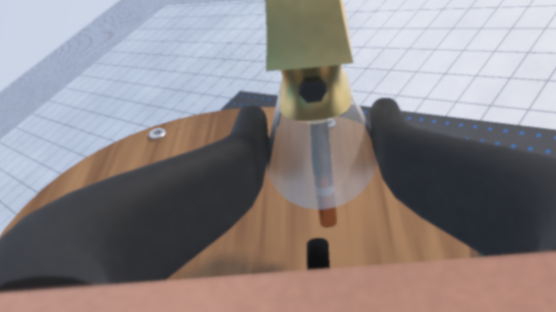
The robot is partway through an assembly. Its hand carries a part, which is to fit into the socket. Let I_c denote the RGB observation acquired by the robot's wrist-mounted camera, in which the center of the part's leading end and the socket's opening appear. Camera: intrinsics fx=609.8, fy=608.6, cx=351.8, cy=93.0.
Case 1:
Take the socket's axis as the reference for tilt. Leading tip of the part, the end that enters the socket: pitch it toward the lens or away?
Toward the lens
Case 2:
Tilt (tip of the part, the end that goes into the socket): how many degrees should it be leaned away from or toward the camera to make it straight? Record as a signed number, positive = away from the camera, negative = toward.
-3°
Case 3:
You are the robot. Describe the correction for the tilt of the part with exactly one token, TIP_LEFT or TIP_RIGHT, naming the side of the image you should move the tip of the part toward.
TIP_LEFT
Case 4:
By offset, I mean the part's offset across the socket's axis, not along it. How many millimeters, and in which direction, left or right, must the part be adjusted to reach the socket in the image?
2.9 mm, left
